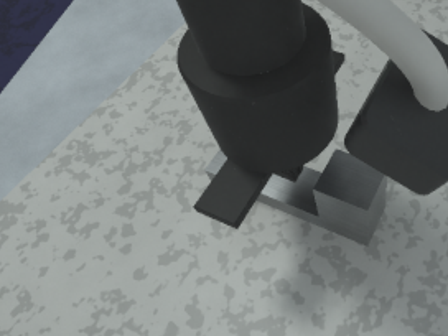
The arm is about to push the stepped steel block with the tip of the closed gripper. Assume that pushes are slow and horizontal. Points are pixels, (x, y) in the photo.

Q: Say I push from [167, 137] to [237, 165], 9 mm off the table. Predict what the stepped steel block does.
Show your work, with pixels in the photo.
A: In the photo, it goes mostly right.
The center of mass is at [315, 190]. Projected to the push's height, it's at [316, 196].
The push's line passes through the center of mass.
Pushing right, through the center of mass, slides it with almost no turn.
Answer: It slides along with almost no turn.
